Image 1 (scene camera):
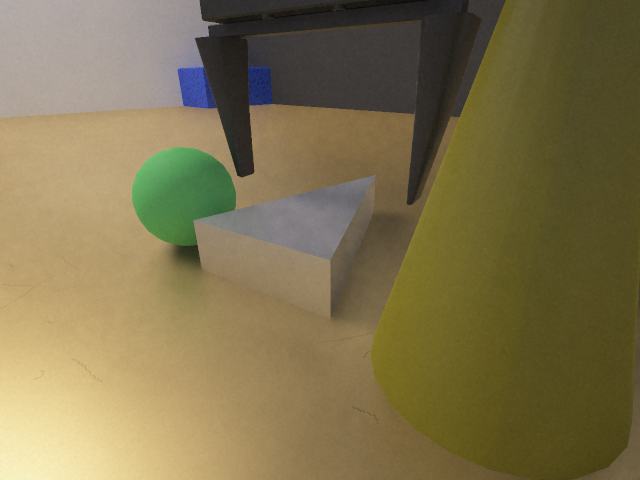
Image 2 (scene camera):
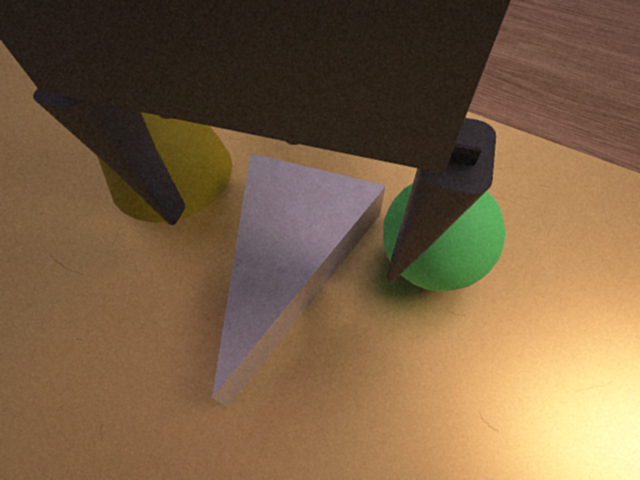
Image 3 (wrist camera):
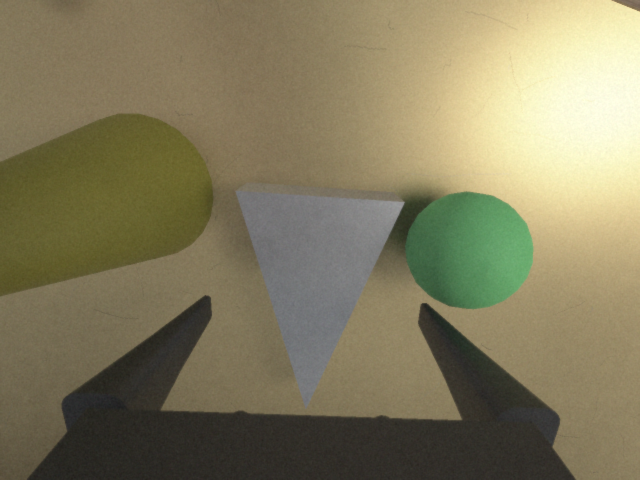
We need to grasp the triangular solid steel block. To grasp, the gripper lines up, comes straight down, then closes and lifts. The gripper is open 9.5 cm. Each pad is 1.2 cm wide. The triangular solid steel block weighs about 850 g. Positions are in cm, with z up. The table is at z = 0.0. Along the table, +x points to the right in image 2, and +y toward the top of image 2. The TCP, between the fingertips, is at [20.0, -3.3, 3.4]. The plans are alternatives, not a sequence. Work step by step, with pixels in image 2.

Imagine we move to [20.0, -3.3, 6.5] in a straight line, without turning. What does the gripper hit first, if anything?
Path of the gripper's tip: [279, 241] to [269, 195]
Height above the table: 3.4 cm to 6.5 cm
Nothing is in the way.
Answer: Nothing

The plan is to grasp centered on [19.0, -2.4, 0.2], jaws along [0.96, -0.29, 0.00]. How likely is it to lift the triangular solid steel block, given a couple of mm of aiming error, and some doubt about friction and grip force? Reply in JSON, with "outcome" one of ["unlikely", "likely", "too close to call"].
Open fingertips: [185, 236] and [357, 282]
Their height above the table: 0.2 cm
Way in: clear.
The fingers overlap it by 2.3 cm from their tips.
Width at the pads: 4.7 cm
Once gripped, the pads press on it about 20° from head-on.
Weight: about 850 g
Center of mass: [291, 242], 0.7 cm horizontally from the middle of where it's gripped
The pads can hold that.
Answer: {"outcome": "likely"}
